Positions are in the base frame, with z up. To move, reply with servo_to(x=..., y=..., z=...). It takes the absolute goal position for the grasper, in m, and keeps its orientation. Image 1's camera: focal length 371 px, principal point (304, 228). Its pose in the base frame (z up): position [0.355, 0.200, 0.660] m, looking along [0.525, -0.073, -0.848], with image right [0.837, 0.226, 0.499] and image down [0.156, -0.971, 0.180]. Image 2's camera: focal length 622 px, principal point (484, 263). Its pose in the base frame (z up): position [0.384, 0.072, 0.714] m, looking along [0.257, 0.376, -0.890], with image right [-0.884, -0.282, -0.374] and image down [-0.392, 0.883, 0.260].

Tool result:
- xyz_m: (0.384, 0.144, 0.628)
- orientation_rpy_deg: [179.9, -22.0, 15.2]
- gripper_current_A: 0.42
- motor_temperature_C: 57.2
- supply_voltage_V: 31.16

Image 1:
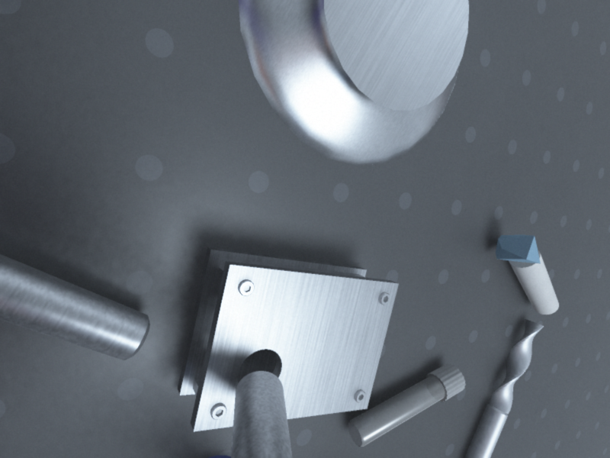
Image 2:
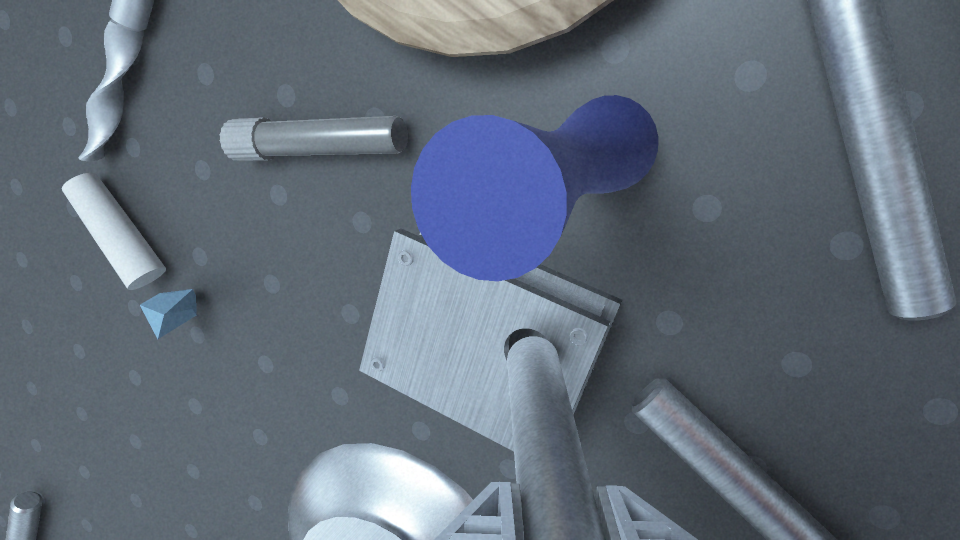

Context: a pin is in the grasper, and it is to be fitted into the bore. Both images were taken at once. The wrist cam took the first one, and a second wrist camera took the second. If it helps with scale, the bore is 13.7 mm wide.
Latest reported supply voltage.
31.16 V
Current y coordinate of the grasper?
0.144
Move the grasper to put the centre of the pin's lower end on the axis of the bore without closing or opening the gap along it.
servo_to(x=0.386, y=0.146, z=0.628)
